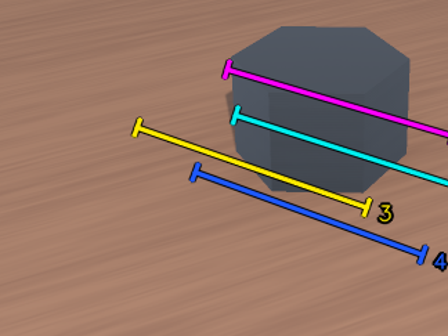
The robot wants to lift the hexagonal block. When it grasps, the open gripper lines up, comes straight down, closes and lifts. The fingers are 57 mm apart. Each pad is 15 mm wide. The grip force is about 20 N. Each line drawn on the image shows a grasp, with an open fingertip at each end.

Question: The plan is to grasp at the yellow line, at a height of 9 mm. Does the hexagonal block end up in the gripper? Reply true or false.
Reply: false
